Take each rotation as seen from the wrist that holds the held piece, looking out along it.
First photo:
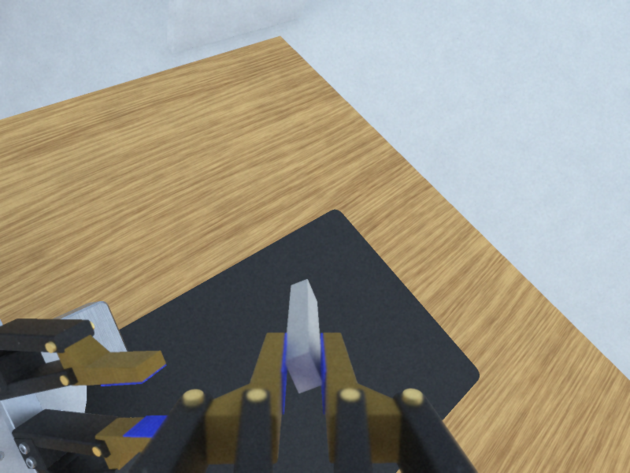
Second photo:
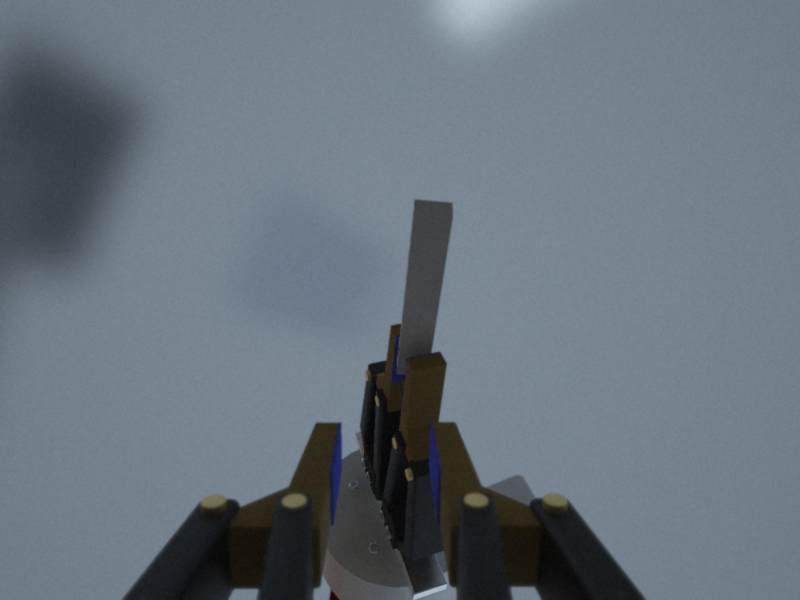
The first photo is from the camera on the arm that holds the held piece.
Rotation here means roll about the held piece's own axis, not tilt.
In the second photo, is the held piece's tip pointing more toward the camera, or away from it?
Toward
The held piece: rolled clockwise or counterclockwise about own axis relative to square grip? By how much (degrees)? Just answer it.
Counterclockwise, 22 degrees
